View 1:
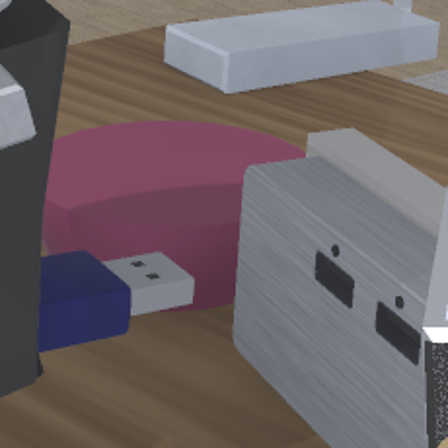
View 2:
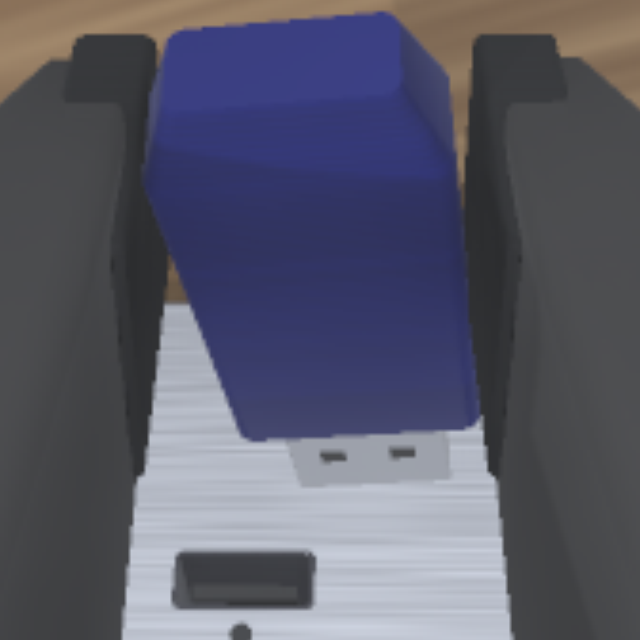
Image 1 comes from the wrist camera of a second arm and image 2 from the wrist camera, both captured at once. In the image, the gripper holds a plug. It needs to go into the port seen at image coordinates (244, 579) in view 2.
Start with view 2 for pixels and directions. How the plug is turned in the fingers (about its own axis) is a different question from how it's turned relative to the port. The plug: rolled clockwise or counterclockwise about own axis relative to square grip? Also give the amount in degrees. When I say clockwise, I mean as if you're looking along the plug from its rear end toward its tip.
0°
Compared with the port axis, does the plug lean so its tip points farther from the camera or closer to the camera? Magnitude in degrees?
Farther, 1°
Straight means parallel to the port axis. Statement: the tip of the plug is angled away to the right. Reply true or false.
true
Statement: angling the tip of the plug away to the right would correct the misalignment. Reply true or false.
false
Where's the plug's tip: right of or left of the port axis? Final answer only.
Right
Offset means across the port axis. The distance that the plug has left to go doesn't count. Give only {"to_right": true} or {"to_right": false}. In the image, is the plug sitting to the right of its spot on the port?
{"to_right": true}
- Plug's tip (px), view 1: (176, 276)
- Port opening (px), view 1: (334, 278)
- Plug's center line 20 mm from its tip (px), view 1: (57, 299)
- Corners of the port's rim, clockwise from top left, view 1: (317, 251), (353, 281), (350, 307), (315, 277)
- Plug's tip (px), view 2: (374, 458)
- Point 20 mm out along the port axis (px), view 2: (223, 481)
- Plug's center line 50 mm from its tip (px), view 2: (282, 66)
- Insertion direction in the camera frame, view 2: [0.06, 0.65, 0.76]
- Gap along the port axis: 22.3 mm
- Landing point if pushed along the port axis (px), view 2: (379, 571)
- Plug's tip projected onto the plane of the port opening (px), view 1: (299, 254)
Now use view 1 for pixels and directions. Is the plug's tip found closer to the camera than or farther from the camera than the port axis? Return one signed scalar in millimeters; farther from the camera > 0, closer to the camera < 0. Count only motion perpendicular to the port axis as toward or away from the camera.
+11.2
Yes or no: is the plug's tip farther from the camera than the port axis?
Yes
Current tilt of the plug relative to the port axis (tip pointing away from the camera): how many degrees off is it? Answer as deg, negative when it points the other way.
+5
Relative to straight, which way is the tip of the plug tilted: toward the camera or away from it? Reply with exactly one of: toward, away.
away
